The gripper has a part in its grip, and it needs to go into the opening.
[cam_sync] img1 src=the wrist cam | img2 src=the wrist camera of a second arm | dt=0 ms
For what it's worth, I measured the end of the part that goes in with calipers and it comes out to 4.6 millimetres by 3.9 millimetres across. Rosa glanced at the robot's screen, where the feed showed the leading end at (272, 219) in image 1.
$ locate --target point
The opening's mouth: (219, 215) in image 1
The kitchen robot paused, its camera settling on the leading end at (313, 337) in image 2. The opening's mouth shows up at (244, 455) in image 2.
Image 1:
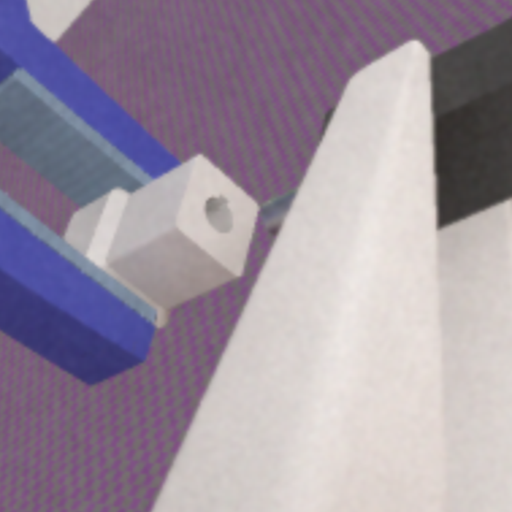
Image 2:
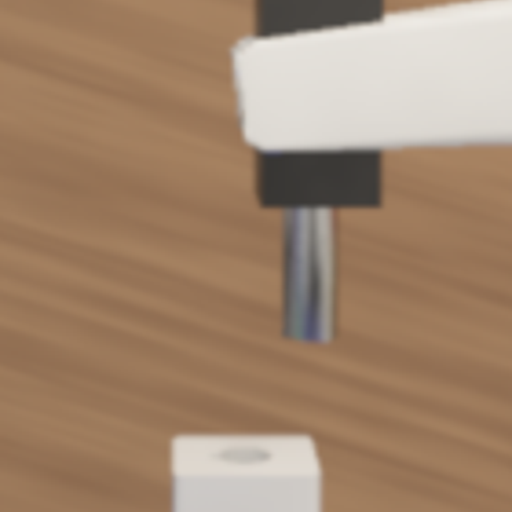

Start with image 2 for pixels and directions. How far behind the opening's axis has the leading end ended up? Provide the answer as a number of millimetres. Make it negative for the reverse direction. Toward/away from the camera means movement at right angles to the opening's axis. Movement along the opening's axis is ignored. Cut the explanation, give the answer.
0
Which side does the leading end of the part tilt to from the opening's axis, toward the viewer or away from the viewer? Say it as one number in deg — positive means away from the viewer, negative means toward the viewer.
-2
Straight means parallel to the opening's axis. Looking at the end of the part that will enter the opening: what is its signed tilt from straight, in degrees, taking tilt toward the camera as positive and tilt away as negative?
2°
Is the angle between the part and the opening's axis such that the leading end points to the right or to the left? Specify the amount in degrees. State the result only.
0 degrees
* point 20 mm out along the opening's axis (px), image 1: (351, 145)
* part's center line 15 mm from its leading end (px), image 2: (315, 154)
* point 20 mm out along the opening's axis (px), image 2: (245, 216)
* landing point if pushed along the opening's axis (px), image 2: (312, 455)
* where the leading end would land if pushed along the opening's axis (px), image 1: (208, 251)
